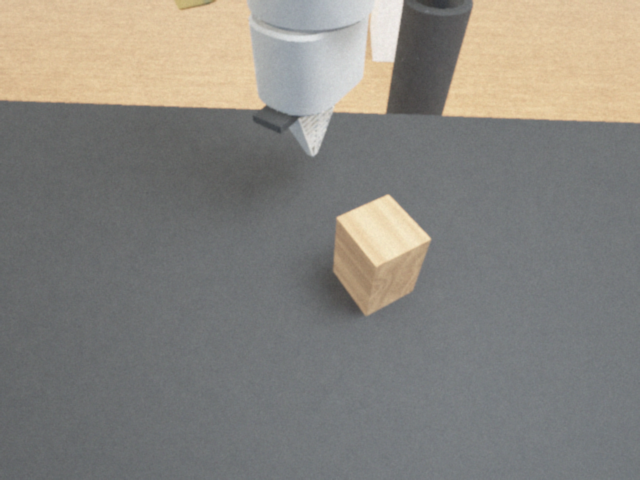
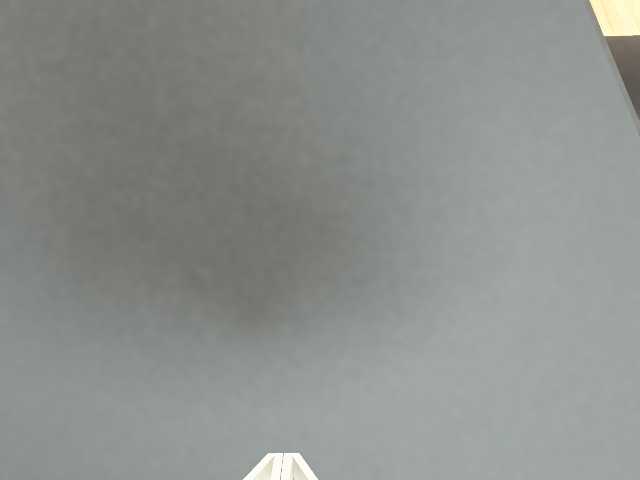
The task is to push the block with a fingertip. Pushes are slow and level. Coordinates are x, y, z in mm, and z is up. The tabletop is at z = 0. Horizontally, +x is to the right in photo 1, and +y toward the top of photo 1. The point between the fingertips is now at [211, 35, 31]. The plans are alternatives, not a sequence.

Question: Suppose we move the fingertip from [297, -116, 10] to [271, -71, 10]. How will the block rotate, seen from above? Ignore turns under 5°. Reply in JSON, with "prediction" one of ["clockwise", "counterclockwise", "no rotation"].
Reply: {"prediction": "counterclockwise"}

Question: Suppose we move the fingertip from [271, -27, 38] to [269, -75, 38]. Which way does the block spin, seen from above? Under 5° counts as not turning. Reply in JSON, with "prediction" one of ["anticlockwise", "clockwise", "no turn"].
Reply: {"prediction": "clockwise"}

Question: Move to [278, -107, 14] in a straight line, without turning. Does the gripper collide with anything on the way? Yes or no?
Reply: Yes
